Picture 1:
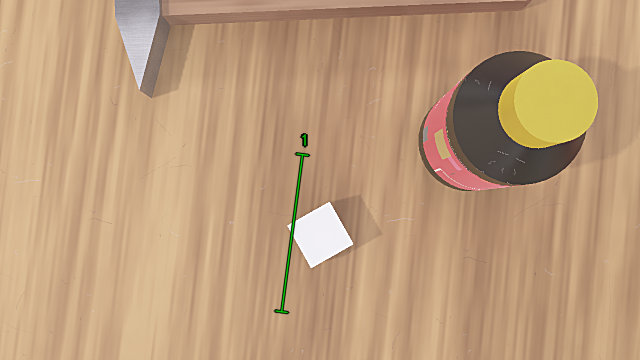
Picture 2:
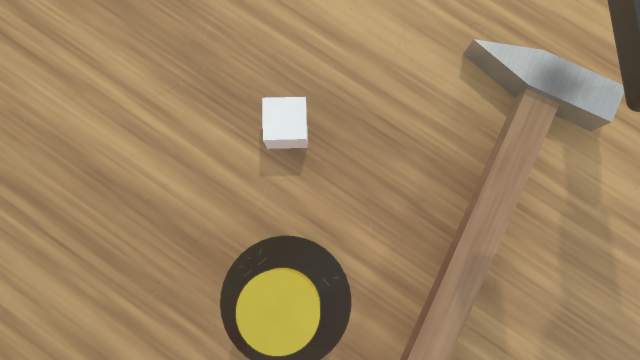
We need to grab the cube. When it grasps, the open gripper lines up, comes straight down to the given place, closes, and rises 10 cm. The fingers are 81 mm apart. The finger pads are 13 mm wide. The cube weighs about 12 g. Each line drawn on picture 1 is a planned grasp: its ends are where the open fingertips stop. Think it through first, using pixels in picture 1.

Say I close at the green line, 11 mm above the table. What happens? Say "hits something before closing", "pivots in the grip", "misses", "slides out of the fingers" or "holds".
Open fingertips: [281, 311] and [302, 154]
Way in: clear.
The fingers overlap it by 13 mm from their tips.
They meet a corner or a slope.
That's too steep for friction to hold.
Answer: slides out of the fingers
